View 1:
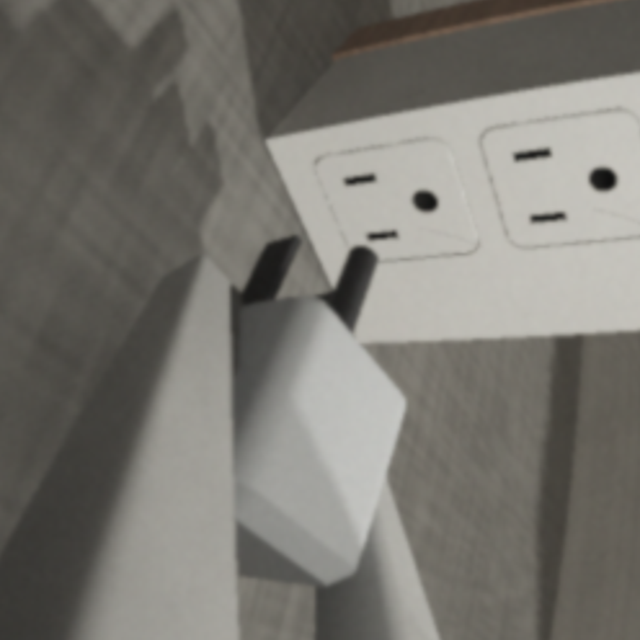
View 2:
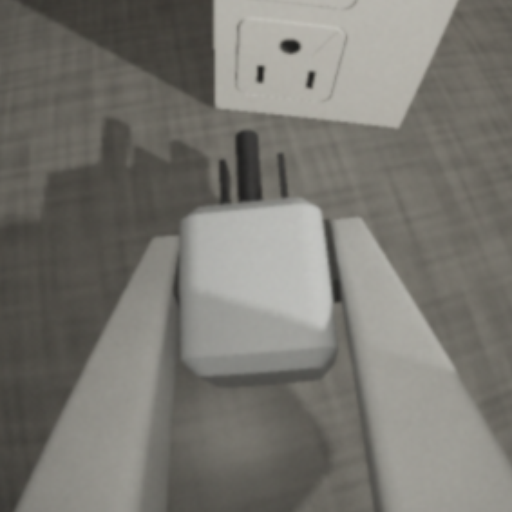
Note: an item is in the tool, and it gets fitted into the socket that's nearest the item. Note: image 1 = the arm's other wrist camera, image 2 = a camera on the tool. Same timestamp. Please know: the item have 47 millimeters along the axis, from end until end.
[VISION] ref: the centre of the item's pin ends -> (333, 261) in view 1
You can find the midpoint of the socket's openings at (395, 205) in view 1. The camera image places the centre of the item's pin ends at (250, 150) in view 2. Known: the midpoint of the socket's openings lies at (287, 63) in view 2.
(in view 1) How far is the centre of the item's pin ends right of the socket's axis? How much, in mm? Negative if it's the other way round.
-4.8

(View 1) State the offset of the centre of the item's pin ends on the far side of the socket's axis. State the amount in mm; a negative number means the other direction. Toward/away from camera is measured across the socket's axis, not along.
-4.6

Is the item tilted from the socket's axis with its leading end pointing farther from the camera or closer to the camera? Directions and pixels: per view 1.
closer

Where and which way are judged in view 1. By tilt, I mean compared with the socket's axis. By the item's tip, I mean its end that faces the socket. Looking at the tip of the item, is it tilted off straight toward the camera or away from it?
Toward

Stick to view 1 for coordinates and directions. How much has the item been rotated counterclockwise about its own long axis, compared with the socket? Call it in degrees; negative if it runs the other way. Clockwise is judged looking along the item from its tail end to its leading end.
9

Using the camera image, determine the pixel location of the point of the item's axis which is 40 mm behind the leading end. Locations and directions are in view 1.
(238, 493)

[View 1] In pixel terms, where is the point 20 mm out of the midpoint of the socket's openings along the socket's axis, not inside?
(362, 271)

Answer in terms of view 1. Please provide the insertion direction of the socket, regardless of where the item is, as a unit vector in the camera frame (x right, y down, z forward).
[0.37, -0.59, 0.71]

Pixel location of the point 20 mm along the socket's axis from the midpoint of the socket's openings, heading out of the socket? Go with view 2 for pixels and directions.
(282, 129)

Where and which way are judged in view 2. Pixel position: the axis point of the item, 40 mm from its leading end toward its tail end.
(262, 338)

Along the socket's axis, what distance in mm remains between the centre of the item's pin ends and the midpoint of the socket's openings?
25.9 mm

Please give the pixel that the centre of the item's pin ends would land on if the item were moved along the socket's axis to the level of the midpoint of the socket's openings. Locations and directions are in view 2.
(260, 61)

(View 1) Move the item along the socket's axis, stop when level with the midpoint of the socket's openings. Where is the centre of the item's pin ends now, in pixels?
(382, 175)
